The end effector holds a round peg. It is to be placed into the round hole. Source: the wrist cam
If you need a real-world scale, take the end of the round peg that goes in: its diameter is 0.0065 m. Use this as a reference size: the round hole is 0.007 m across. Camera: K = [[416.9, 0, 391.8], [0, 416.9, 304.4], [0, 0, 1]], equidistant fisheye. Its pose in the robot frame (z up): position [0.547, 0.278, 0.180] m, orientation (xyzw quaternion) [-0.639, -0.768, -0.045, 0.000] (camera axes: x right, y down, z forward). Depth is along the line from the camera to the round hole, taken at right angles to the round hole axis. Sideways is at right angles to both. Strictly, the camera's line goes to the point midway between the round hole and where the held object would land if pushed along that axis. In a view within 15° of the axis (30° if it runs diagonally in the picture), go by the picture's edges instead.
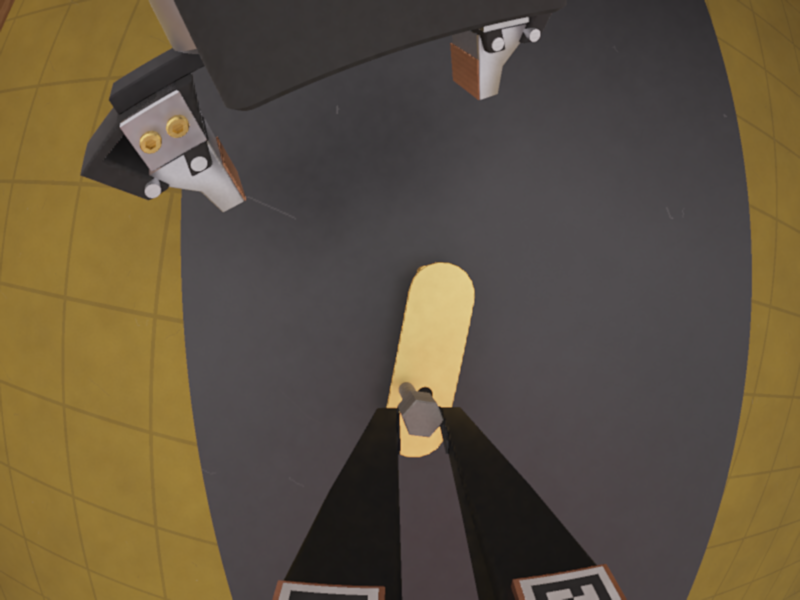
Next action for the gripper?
Tilt the round peg's rear end 3 deg to the left, pivoting on its tip. Shift the round peg 6 mm to the right and 6 mm further from the camera. Then guide it straight in.
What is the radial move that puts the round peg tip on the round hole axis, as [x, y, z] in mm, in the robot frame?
[1.9, 8.7, 0.0]
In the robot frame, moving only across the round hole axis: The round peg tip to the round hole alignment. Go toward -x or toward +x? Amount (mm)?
2 mm +x
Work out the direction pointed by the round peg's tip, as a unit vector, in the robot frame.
[0.04, -0.03, -1.00]
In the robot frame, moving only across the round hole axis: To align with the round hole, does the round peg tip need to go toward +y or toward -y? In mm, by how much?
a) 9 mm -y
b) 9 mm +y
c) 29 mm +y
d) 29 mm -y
b
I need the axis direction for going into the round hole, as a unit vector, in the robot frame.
[0.00, 0.00, -1.00]
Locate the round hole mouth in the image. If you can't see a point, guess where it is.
[424, 394]
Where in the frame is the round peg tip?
[406, 389]
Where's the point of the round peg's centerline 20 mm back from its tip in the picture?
[413, 402]
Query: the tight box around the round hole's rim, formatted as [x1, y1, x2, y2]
[416, 386, 433, 402]
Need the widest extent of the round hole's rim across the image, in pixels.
17
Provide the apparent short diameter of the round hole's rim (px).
16
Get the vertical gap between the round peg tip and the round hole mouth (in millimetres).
3
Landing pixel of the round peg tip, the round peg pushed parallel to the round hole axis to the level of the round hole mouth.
[405, 387]
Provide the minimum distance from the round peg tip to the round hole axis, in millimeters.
9
